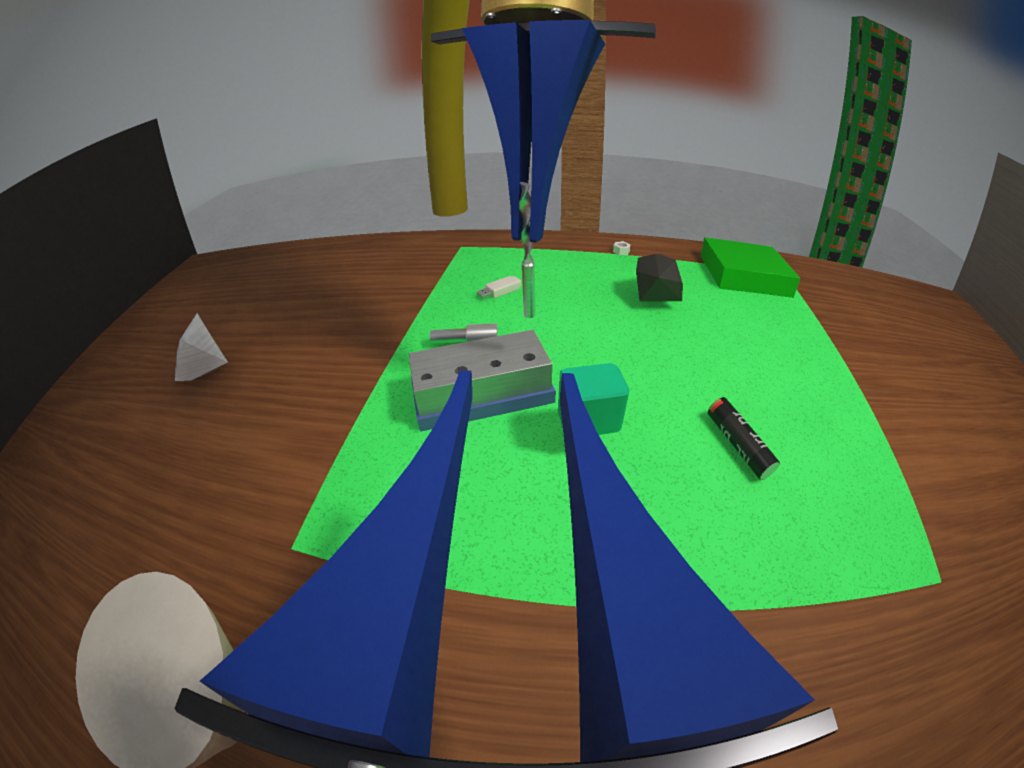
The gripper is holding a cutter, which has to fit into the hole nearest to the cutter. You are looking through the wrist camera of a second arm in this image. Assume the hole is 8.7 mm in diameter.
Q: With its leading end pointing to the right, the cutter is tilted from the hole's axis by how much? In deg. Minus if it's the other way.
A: 1

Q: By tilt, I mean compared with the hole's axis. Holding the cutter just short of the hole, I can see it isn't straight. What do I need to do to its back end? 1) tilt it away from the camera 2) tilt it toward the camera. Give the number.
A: 1

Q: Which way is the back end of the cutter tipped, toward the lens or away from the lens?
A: Toward the lens

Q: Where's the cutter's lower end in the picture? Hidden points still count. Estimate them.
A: (529, 315)

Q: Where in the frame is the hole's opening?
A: (529, 357)

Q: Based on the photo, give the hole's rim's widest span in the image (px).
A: 13

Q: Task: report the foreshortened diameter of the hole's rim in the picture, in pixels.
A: 8

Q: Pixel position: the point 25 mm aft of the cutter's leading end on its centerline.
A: (528, 283)

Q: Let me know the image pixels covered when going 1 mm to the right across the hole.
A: 1.5

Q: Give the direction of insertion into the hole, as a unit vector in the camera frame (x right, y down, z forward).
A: [0.04, 0.75, 0.66]

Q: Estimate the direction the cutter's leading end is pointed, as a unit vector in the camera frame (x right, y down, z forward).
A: [0.05, 0.69, 0.72]

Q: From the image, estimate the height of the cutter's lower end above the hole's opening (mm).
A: 32.2

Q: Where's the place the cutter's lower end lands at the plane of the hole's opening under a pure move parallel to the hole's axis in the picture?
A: (530, 354)

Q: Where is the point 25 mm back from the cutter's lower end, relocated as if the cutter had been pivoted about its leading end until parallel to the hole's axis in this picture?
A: (529, 281)
